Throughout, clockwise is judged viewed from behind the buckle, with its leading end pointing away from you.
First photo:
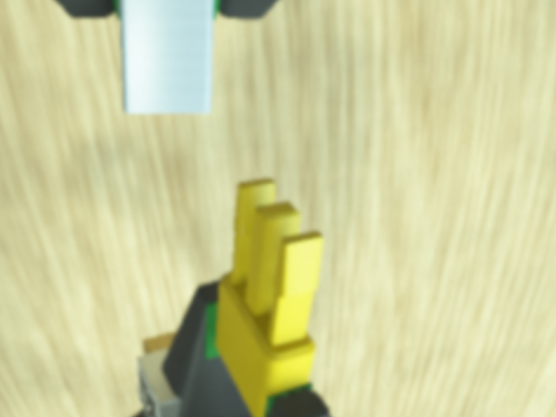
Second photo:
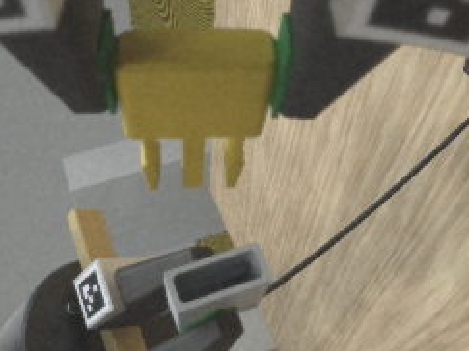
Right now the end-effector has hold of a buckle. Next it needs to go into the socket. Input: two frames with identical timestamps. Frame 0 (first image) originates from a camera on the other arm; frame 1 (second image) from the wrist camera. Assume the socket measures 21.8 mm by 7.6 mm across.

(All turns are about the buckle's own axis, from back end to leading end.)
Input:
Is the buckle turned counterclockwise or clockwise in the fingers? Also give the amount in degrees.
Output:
counterclockwise, 3 degrees
